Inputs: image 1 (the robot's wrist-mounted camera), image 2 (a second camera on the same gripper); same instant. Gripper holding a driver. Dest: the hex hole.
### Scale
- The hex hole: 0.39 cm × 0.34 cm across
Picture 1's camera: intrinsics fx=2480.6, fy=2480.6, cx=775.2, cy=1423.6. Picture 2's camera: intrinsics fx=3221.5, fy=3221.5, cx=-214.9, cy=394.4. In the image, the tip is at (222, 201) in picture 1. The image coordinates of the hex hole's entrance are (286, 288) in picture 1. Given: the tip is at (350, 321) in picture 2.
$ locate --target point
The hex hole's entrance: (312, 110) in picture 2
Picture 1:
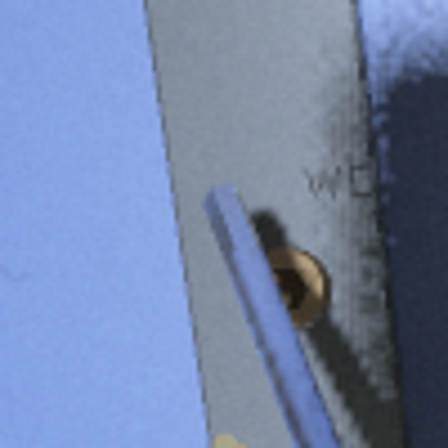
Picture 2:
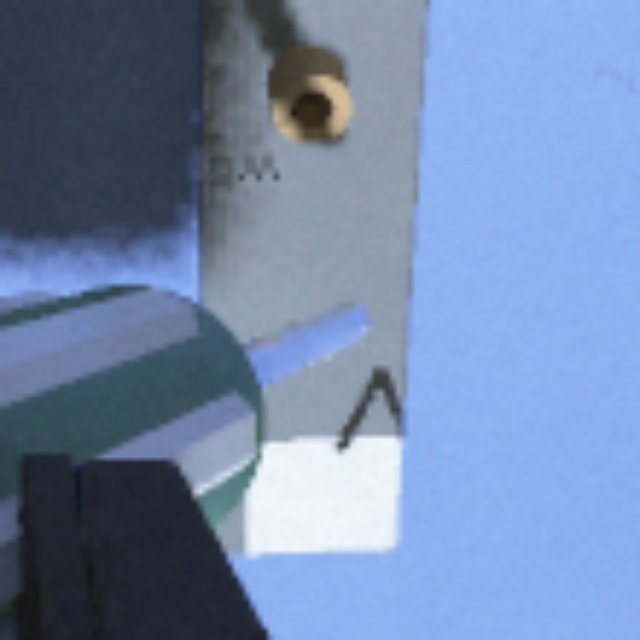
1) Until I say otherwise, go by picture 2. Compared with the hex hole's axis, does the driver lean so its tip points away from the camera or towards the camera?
away
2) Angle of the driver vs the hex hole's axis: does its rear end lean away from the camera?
no
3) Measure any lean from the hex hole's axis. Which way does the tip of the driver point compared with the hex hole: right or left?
Right
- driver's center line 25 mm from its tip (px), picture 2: (297, 345)
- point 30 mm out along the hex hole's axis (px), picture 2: (363, 307)
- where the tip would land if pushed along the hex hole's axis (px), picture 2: (314, 179)
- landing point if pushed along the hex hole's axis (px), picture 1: (271, 205)
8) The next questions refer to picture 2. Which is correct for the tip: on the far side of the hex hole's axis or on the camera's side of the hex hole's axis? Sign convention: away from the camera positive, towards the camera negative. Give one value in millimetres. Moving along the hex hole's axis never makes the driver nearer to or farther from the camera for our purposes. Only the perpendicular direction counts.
6.7
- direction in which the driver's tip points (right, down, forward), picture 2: [0.32, -0.09, 0.94]
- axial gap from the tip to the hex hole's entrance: 21.9 mm
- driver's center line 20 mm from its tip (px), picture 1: (274, 333)
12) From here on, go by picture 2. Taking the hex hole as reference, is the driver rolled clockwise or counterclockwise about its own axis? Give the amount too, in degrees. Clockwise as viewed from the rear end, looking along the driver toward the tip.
Hard to tell from this view: probably between 19 deg clockwise and 10 deg counterclockwise. I'd look again from closer, or from another side.
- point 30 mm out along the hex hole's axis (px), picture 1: (221, 294)
